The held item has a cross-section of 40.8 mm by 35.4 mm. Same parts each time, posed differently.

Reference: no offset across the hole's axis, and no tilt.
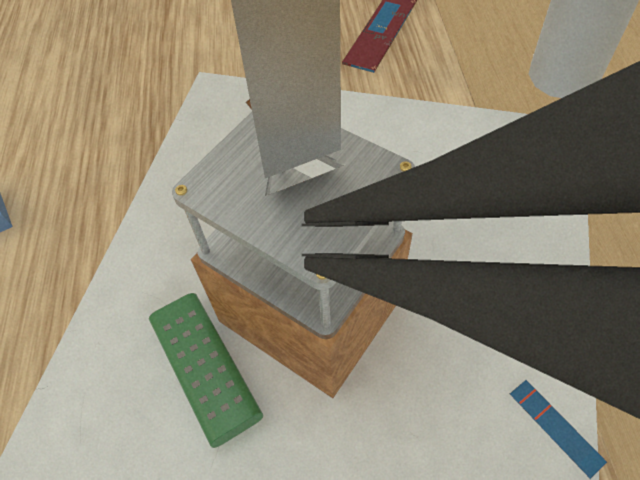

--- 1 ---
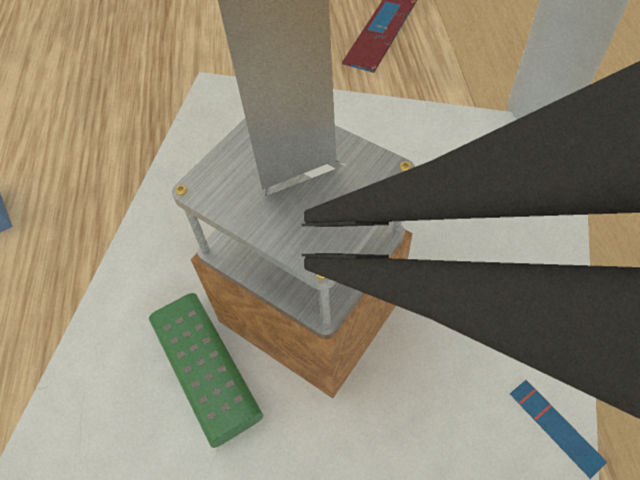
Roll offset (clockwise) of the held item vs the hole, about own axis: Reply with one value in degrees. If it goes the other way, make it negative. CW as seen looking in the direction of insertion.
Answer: 0

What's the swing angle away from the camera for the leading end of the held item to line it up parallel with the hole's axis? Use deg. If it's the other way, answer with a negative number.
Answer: 0

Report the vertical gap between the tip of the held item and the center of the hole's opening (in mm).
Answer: 2 mm

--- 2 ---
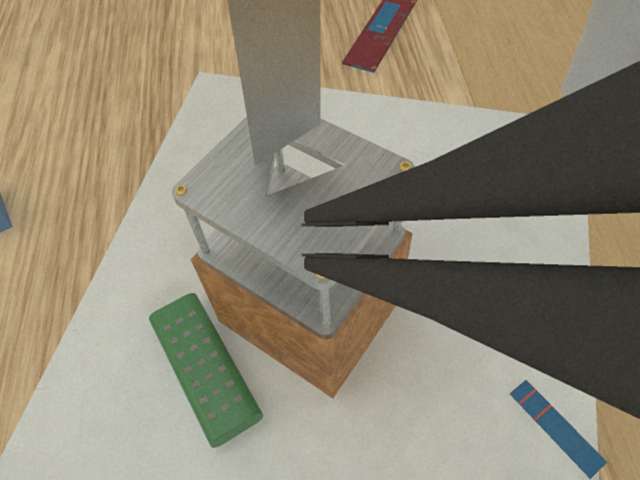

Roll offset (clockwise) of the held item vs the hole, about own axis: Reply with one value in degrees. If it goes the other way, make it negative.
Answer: -15

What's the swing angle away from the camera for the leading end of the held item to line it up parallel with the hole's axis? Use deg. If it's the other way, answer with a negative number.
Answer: -3

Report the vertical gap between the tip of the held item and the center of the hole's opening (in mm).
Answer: 18 mm

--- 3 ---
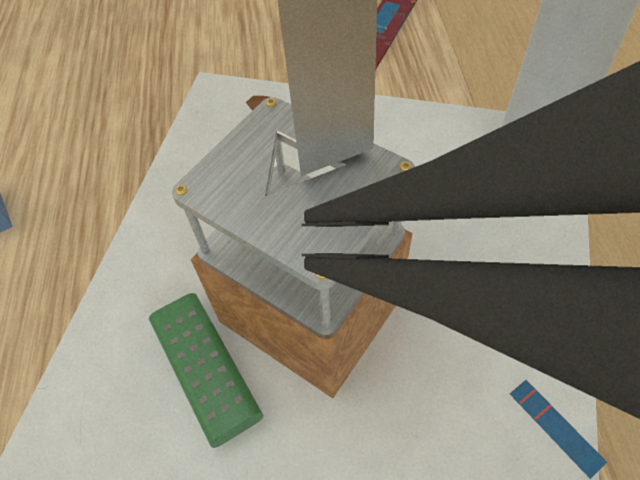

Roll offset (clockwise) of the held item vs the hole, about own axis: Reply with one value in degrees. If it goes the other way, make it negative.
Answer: 0

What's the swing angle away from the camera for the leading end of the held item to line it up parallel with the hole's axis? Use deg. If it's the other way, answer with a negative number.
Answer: 3

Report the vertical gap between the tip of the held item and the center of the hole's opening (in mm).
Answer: 2 mm

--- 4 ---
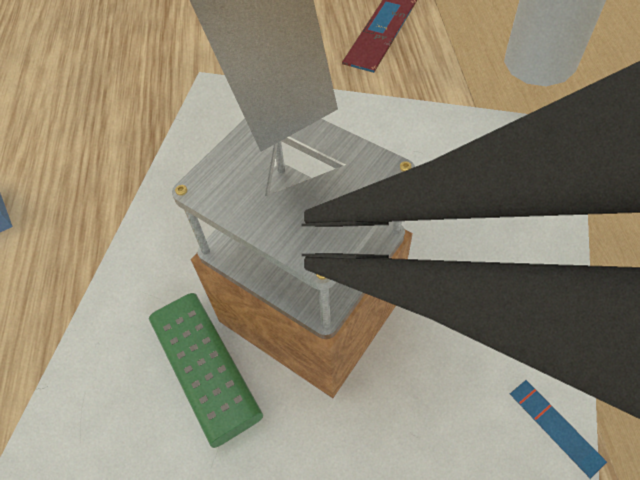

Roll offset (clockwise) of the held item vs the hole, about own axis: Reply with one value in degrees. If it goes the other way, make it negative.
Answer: -2

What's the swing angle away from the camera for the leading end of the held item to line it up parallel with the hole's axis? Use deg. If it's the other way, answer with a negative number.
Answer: -6

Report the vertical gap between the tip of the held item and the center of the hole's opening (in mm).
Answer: 31 mm

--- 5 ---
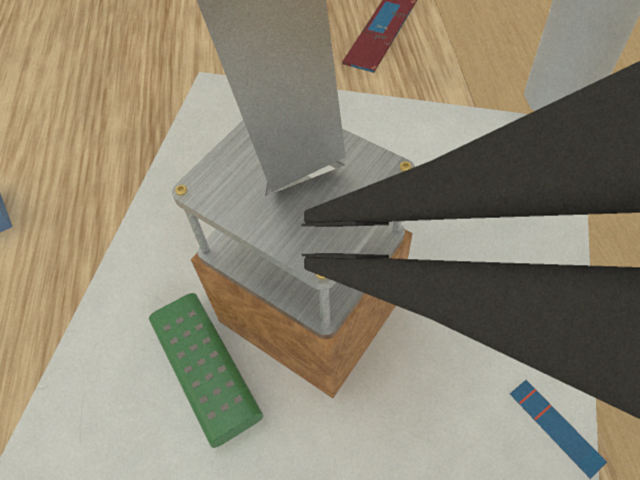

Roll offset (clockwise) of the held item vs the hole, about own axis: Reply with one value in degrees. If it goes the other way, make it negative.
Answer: 0

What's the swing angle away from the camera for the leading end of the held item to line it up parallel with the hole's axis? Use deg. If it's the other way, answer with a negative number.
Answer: -8

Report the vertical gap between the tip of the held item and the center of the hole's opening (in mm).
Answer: 6 mm

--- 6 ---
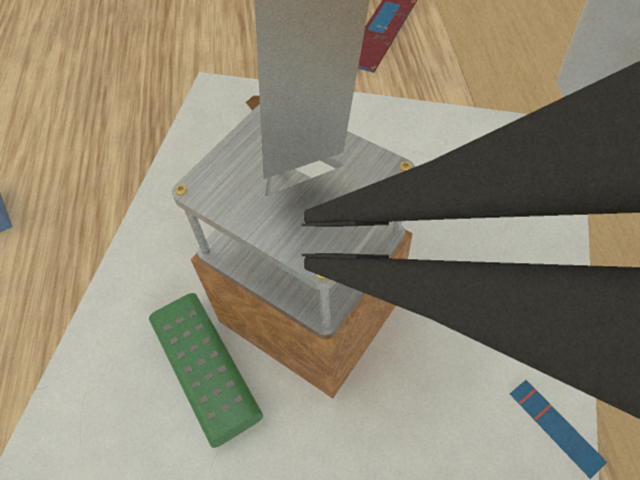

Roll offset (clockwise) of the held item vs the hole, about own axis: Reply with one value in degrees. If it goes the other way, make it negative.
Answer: 1

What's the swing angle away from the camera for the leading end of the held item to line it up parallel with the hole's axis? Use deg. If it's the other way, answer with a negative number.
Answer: -7

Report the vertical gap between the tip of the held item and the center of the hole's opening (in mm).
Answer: 19 mm

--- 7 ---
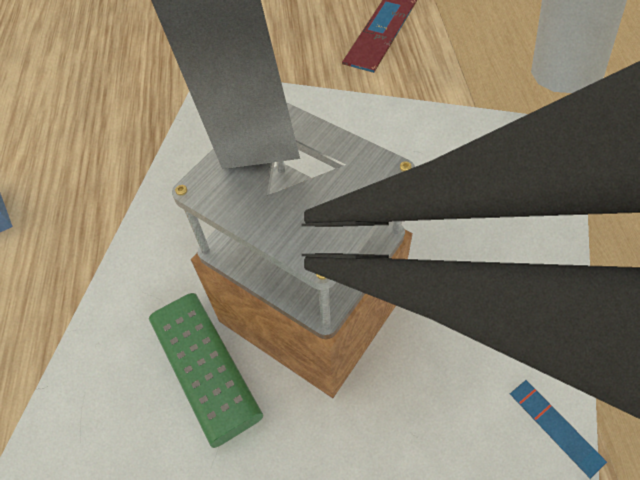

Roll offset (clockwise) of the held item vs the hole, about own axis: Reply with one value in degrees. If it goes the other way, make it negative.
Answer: 23

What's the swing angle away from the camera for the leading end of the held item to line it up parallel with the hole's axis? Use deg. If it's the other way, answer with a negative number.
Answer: 4

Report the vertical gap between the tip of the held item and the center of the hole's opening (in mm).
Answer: 2 mm
